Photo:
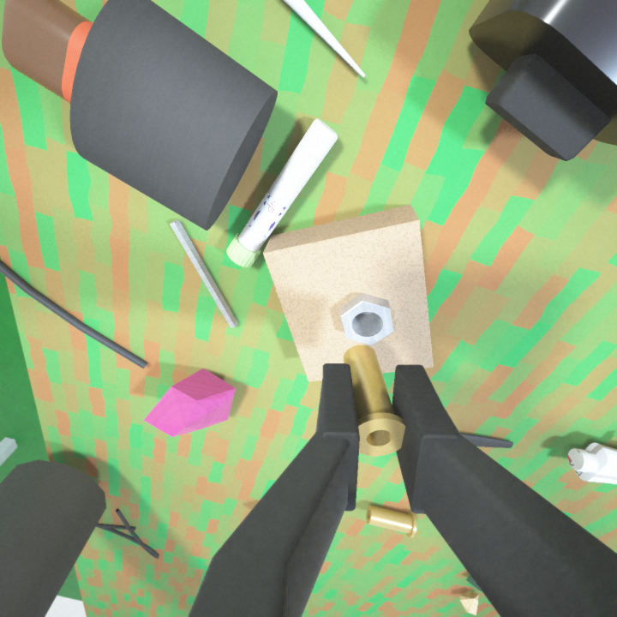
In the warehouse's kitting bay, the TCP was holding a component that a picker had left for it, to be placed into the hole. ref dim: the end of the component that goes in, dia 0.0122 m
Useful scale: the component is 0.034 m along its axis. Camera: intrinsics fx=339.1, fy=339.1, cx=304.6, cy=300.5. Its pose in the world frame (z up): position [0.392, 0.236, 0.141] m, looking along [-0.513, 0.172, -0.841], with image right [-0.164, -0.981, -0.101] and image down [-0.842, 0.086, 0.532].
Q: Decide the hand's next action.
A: Tilt the component's tail end 7 degrees left, pivoting on its leading end. Shift the component 4 mm right. Then guide it straight in.
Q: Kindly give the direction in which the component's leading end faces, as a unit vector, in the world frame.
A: [0.01, 0.13, -0.99]
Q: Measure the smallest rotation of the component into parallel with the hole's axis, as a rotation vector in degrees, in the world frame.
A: [-7, 1, 0]
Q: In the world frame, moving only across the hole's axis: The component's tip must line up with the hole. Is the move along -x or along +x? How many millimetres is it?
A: 0 mm
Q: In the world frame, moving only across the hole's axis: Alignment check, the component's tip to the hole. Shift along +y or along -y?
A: -y
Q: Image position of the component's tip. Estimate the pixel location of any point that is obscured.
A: x=359, y=357
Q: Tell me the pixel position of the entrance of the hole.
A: x=367, y=324
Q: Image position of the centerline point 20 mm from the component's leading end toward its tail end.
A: x=370, y=400
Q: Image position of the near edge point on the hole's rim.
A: x=366, y=311
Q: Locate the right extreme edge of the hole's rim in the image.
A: x=383, y=323
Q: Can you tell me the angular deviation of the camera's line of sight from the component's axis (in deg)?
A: 42 degrees
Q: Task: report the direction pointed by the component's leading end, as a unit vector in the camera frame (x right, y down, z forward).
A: [-0.03, -0.52, 0.85]
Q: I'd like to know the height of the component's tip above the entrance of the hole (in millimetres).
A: 20 mm
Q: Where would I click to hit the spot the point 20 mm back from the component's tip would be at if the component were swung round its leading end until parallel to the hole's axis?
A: x=361, y=400
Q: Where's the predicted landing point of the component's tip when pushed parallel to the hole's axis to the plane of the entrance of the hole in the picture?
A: x=358, y=325
